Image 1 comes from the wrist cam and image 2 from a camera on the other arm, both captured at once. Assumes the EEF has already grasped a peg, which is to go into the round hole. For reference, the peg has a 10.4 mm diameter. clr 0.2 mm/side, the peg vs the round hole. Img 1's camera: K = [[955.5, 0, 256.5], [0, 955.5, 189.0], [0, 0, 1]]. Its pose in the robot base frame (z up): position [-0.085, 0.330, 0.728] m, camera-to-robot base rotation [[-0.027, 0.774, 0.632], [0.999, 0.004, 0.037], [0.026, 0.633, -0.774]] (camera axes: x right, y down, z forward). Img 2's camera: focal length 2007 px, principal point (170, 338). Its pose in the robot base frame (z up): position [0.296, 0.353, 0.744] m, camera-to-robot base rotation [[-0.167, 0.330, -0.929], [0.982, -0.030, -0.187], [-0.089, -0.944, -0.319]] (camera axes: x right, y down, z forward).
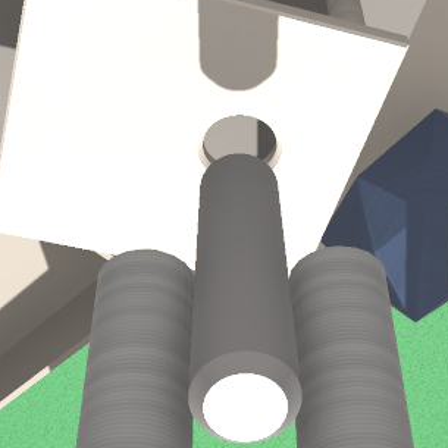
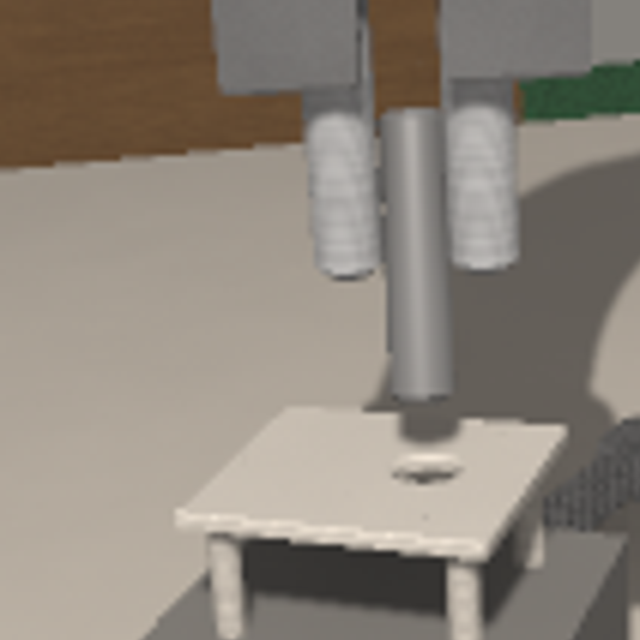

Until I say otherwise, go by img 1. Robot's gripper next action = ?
Tilt the peg's tail end 14° away from the camera, pivoting on its leading end. Move the peg 2 mm away from the camera. Then slide it straight in.
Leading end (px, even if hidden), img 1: (238, 184)
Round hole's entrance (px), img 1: (239, 148)
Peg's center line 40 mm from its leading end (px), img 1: (244, 363)
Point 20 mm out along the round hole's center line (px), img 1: (241, 242)
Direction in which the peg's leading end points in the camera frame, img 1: [-0.03, -0.43, 0.90]
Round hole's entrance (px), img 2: (427, 468)
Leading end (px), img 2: (422, 401)
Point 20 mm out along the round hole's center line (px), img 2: (420, 351)
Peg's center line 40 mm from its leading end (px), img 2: (412, 151)
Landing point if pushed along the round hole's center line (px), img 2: (425, 463)
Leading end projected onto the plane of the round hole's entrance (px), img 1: (238, 136)
